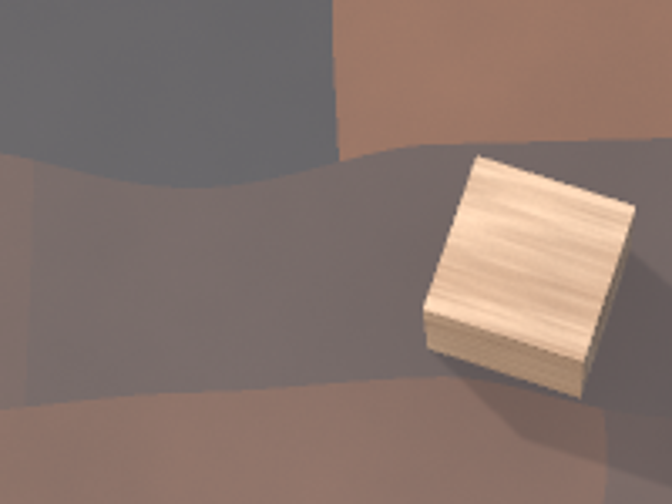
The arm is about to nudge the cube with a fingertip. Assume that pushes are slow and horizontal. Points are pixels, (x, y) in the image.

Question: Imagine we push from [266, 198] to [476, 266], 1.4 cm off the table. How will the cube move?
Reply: It slides along with almost no turn.
